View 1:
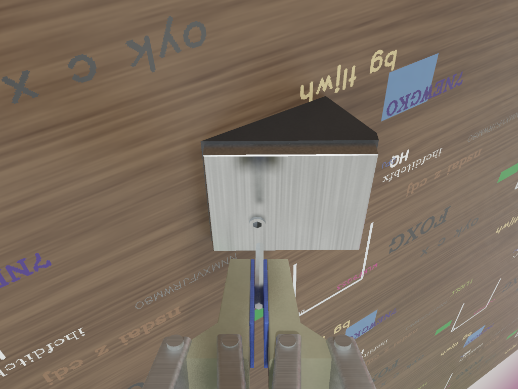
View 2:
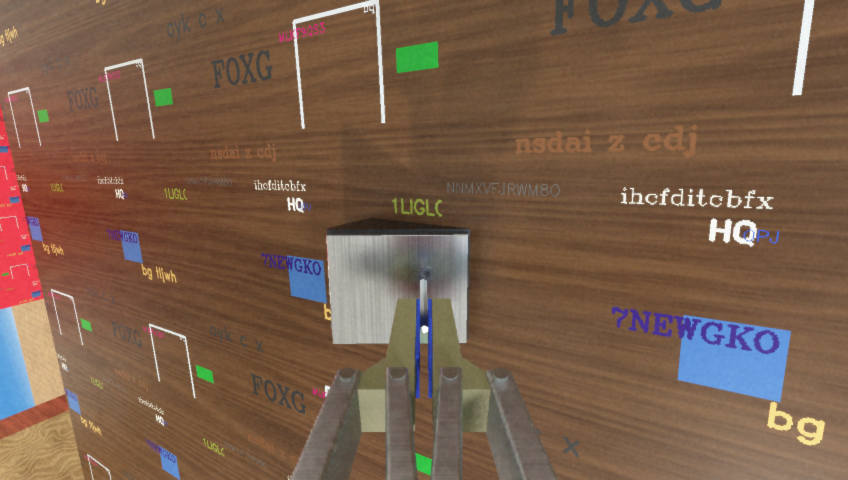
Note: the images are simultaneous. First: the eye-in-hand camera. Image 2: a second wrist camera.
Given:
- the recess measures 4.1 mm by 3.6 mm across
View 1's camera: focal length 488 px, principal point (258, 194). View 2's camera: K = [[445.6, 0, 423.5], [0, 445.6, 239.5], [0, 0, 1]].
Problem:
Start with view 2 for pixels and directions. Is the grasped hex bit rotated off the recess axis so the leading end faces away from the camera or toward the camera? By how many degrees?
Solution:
Toward, 11.7°
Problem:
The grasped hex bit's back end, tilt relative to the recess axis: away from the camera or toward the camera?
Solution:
Away
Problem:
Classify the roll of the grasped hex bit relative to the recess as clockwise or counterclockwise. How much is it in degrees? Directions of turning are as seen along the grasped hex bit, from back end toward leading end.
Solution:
Can't tell exactly from this view: probably between 20.0° clockwise and 12.0° counterclockwise. I'd look again from closer, or from another side.
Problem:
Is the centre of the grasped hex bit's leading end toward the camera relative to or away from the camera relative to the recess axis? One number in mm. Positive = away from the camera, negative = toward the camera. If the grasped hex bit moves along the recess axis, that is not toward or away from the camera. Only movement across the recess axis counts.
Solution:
0.0
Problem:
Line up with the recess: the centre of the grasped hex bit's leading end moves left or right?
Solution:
Right
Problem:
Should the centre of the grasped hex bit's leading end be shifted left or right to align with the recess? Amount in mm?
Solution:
Right, 1.0 mm
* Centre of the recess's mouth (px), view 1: (257, 224)
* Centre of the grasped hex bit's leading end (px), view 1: (259, 245)
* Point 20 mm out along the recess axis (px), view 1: (257, 261)
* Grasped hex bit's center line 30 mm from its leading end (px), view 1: (258, 296)
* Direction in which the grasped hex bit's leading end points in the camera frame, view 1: [0.01, -0.52, 0.86]
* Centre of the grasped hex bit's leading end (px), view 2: (423, 282)
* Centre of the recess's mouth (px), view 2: (425, 274)
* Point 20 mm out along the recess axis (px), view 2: (425, 288)
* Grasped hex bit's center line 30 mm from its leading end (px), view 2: (424, 322)
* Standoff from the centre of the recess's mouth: 11.5 mm
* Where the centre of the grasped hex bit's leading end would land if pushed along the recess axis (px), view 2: (423, 274)
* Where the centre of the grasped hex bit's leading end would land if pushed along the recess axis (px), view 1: (259, 224)
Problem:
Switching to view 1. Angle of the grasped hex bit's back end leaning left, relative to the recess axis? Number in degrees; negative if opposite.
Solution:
0.7
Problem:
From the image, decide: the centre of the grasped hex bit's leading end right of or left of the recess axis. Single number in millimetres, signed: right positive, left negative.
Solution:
1.0
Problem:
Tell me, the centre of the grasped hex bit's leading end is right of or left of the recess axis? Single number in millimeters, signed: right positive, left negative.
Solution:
1.0
